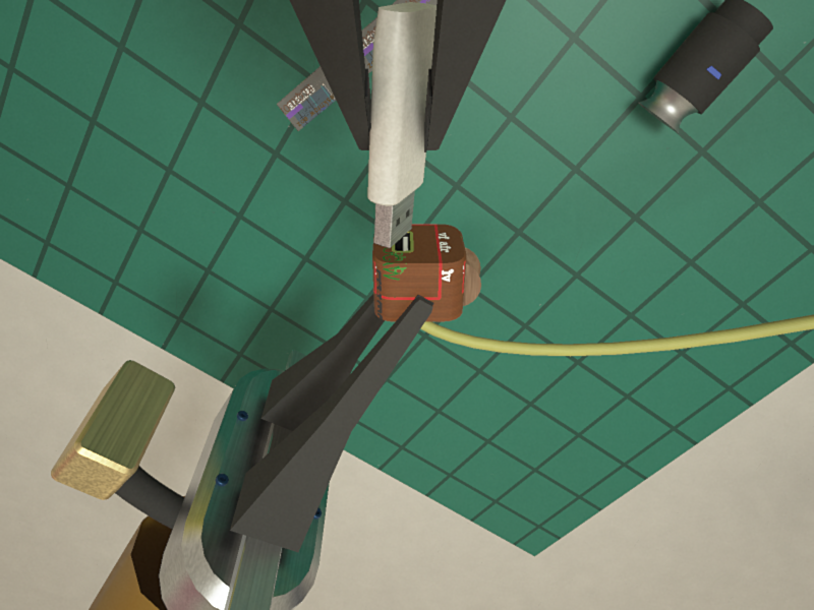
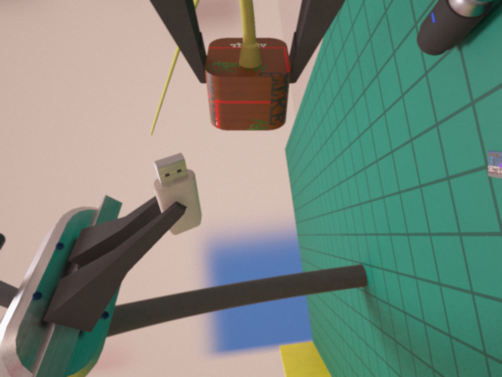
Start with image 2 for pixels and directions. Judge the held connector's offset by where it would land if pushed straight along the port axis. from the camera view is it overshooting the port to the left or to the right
to the left

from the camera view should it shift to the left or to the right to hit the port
to the right

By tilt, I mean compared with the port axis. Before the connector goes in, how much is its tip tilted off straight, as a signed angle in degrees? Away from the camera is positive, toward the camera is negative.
-4°
